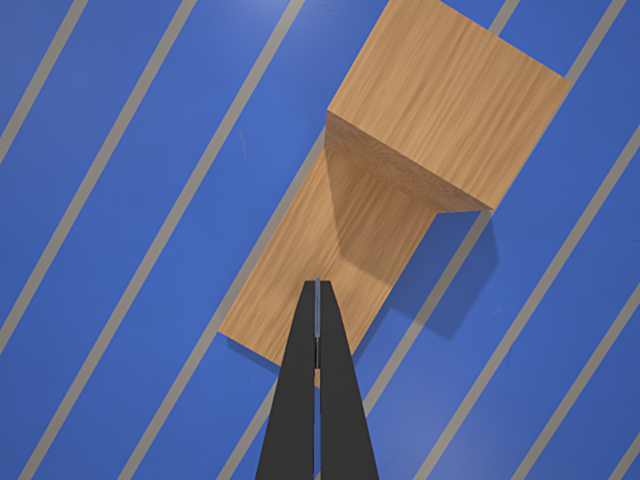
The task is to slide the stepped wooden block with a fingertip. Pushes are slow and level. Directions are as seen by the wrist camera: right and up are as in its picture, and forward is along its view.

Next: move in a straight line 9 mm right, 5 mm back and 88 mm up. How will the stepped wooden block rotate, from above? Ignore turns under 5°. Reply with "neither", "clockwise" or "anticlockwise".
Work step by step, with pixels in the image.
The push goes from [317, 293] to [340, 76].
In the image, it goes mostly up.
The center of mass is at [387, 174].
The push's line passes left of the center of mass.
Pushing up, left of the center of mass, turns it clockwise.
Answer: clockwise

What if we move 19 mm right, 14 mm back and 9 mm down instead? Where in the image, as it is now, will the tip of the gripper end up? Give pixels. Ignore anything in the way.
[369, 323]

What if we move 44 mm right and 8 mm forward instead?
[418, 290]
